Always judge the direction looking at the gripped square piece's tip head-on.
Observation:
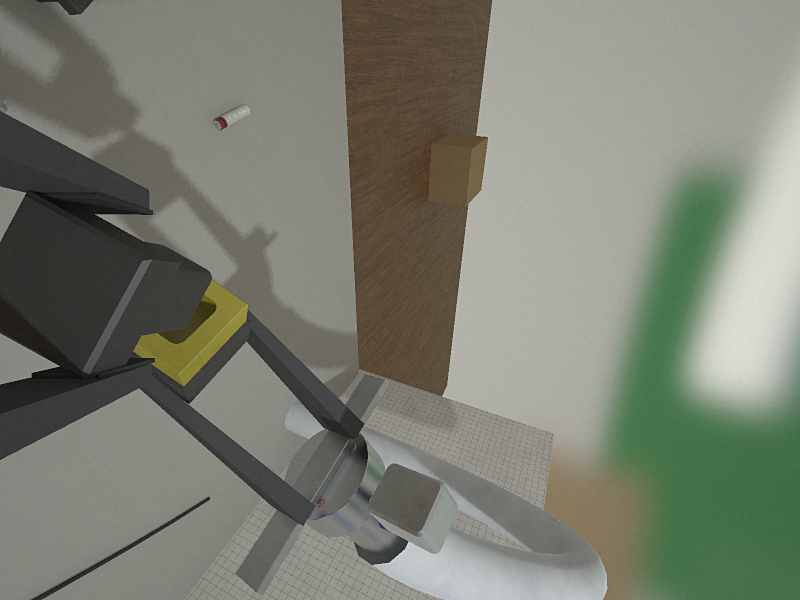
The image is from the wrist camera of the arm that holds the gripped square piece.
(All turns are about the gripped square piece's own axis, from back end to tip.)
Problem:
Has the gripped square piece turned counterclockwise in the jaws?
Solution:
Yes
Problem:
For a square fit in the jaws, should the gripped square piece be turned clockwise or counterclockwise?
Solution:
Clockwise
